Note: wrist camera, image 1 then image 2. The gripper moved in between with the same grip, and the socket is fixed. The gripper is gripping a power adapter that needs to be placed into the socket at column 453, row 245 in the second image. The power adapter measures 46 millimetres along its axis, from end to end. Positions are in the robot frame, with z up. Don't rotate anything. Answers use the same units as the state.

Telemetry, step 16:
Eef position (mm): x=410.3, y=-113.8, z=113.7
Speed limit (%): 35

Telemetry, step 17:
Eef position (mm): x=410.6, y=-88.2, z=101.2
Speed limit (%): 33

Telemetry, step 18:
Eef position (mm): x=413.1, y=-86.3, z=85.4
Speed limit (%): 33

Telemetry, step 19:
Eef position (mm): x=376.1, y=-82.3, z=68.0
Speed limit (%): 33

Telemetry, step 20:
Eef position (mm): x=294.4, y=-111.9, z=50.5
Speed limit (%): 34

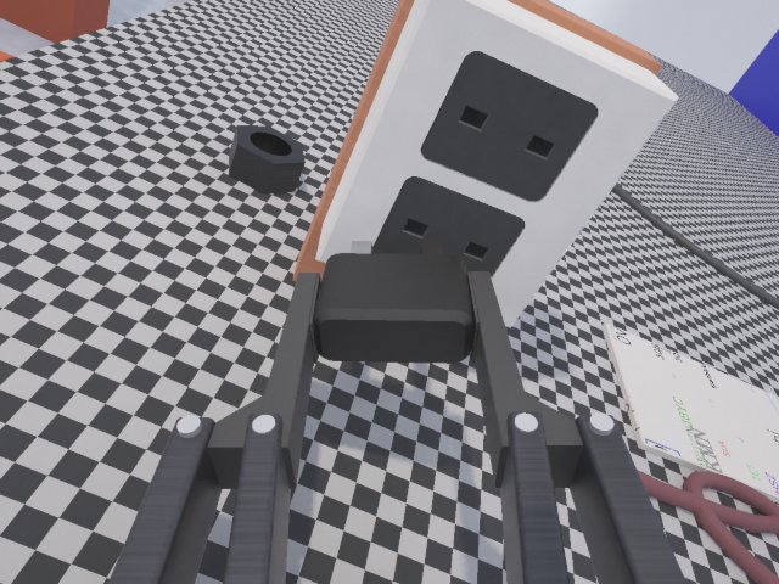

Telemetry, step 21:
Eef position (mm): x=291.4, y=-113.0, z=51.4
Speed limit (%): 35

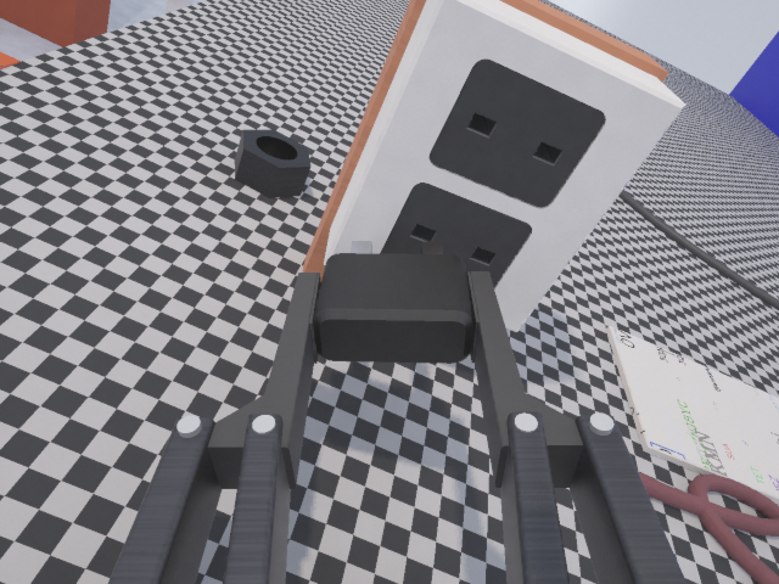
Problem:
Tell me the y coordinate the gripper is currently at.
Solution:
-113.0 mm

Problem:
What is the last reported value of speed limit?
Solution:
35%
